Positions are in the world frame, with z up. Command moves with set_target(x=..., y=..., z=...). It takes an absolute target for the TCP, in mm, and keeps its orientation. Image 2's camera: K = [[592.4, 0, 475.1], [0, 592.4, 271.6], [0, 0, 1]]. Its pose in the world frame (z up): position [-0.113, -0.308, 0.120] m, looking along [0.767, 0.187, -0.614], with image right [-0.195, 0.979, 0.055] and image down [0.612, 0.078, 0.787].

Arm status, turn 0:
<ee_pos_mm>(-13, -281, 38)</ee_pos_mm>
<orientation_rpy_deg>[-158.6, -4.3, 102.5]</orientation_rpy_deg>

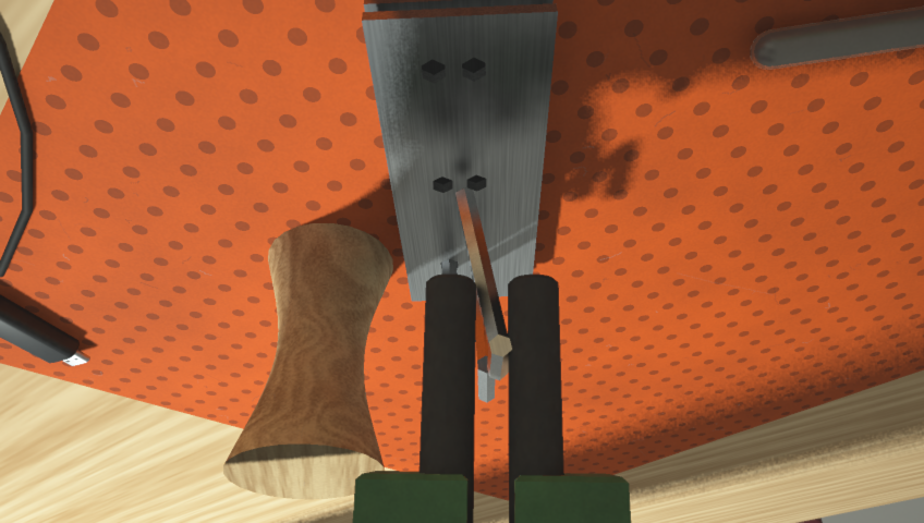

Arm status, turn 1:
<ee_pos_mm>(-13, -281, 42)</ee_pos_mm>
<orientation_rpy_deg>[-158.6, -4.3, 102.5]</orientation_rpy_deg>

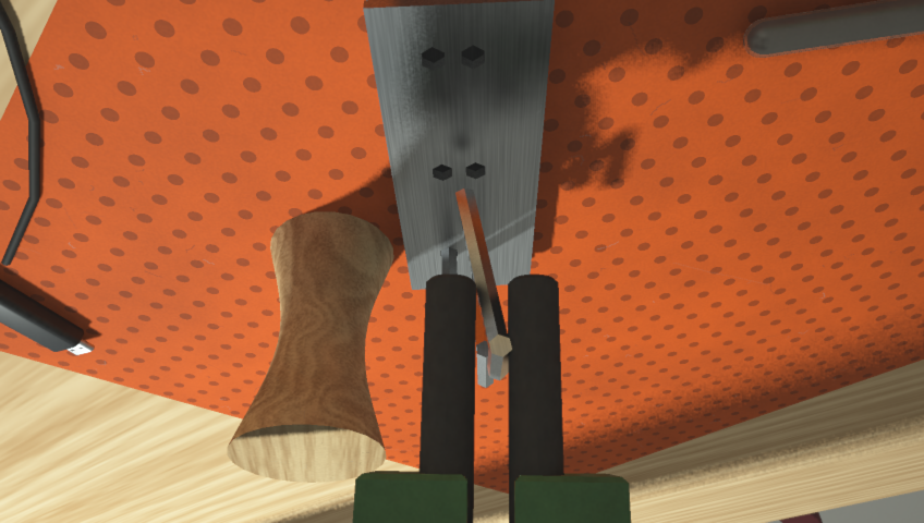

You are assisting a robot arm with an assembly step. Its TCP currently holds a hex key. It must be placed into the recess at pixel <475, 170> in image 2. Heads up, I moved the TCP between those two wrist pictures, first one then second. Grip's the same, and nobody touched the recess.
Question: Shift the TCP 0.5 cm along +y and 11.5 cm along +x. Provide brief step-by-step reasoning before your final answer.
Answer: Now at (-13, -281, 42)
Move by (115, 5, 0)
x: -13 + 115 = 102
y: -281 + 5 = -276
z: 42 + 0 = 42
Answer: set_target(x=102, y=-276, z=42)
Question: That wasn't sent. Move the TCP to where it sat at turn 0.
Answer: set_target(x=-13, y=-281, z=38)
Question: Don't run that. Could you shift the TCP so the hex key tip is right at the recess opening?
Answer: set_target(x=-12, y=-278, z=33)
